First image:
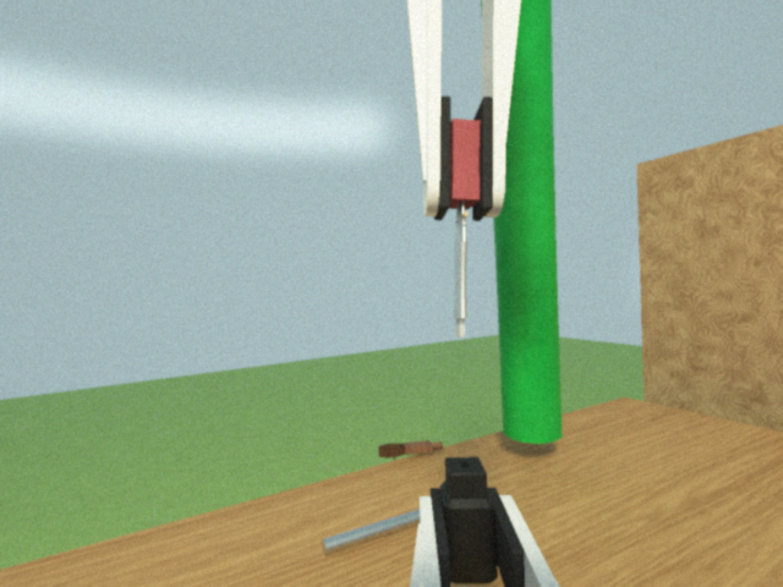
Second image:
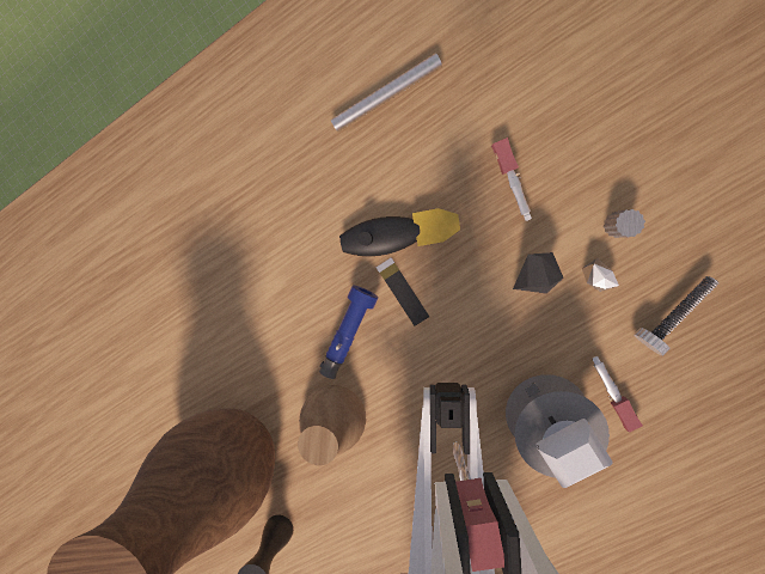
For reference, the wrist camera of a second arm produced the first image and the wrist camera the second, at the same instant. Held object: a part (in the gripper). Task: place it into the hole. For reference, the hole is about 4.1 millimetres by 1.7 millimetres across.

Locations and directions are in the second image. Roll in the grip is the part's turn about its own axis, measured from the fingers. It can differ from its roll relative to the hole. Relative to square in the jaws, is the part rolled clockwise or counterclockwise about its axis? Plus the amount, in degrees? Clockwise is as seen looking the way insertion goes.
Hard to tell from this view: probably between 1.0 degrees clockwise and 30.0 degrees counterclockwise. A closer look or another angle would help.
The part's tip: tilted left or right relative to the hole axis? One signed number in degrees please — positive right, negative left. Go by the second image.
-2.7
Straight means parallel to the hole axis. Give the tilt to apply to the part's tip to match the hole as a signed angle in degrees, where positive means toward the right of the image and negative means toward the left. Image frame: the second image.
+2.7°
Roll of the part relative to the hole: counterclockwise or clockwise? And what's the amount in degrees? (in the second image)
Unclear from this view: somewhere between 17.0 degrees clockwise and 15.0 degrees counterclockwise. I'd look again from closer, or from another side.
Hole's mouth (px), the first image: (464, 464)
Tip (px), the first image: (459, 337)
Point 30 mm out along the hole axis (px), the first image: (459, 337)
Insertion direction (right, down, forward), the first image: [0.03, 1.00, -0.04]
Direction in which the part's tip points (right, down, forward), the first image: [-0.01, 1.00, -0.06]
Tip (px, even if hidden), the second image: (456, 446)
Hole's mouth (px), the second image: (450, 414)
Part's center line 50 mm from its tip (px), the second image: (483, 543)
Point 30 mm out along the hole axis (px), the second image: (456, 445)
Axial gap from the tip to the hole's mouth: 30 mm
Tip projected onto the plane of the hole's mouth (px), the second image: (450, 415)
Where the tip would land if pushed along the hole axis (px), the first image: (464, 464)
